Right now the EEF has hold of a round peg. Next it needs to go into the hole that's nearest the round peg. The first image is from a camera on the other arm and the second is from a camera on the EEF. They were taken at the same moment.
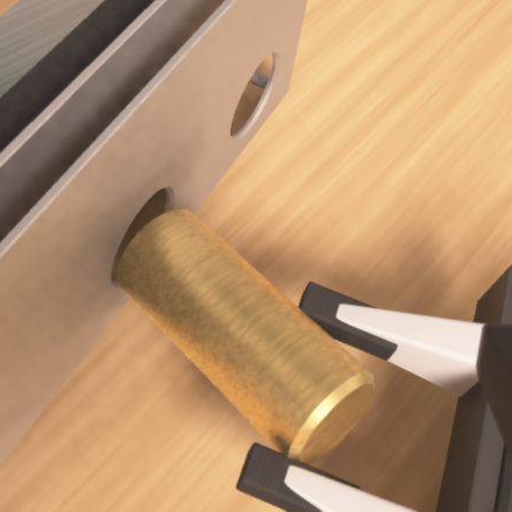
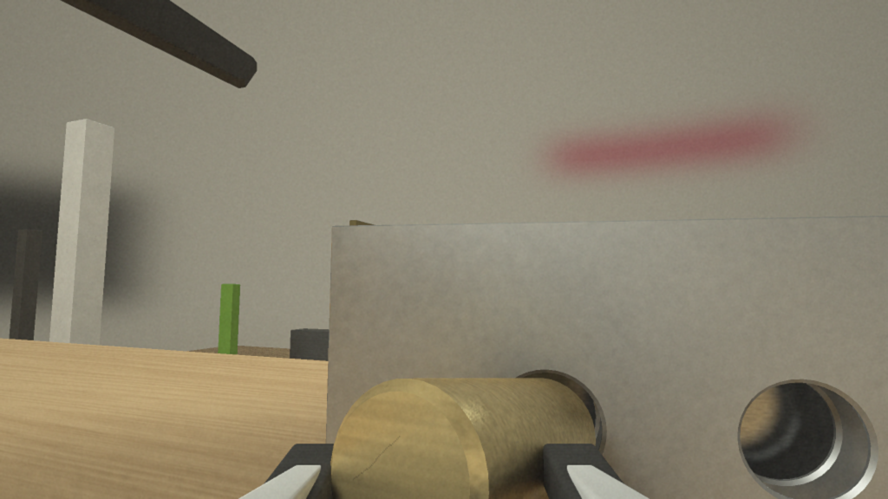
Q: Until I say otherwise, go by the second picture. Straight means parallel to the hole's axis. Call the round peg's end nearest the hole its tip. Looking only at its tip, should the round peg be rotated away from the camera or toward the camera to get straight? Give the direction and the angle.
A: Toward the camera, 10°
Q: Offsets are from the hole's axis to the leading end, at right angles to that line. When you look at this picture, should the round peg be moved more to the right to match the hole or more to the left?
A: right
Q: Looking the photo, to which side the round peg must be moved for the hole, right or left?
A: Right
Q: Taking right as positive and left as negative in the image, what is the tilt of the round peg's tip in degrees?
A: 18°
